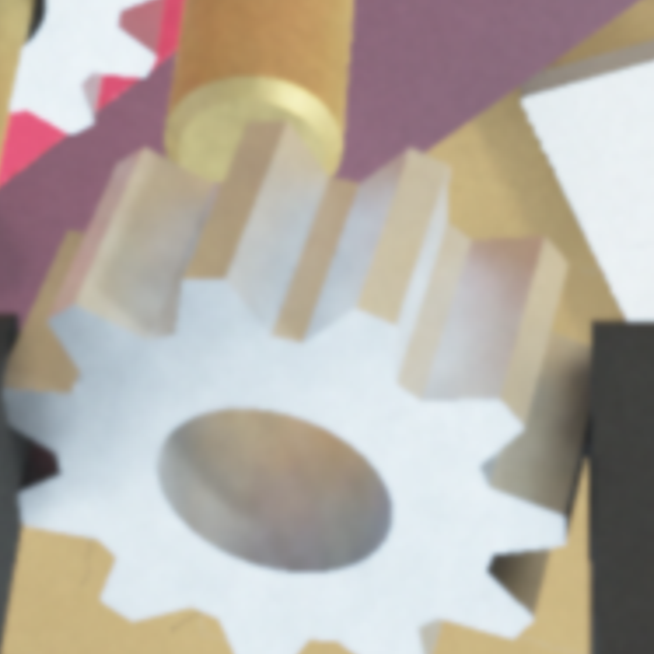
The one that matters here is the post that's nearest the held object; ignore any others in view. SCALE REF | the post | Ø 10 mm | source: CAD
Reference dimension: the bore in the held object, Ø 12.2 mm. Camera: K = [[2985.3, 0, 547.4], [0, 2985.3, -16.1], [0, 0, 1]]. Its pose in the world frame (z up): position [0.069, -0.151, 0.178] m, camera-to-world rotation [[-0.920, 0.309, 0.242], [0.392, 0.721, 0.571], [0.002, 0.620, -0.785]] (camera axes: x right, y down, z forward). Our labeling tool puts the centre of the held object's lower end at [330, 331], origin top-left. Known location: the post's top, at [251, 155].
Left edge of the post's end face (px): [178, 148]
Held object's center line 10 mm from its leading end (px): [280, 474]
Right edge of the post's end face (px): [324, 161]
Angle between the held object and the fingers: 11°
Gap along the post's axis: 0.0140 m
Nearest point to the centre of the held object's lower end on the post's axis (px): [231, 332]
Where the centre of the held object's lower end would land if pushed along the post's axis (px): [344, 154]
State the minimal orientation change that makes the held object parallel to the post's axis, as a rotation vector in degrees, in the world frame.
[-3, -11, 0]
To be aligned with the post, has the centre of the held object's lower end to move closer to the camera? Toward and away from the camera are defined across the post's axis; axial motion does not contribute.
No
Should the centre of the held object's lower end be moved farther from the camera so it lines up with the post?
Yes
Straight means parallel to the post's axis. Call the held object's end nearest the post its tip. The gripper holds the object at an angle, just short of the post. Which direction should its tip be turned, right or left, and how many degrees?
Left, 11 degrees
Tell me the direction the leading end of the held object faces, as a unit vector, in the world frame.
[-0.19, 0.06, -0.98]
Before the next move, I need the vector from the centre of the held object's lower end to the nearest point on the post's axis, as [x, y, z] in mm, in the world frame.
[4.8, -2.0, 0.0]
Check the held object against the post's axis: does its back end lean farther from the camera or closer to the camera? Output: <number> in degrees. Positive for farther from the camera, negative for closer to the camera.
3
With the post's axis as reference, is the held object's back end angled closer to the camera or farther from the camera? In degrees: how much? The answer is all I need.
Farther, 3°
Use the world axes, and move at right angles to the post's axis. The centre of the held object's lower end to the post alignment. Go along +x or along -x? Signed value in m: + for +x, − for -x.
0.0048
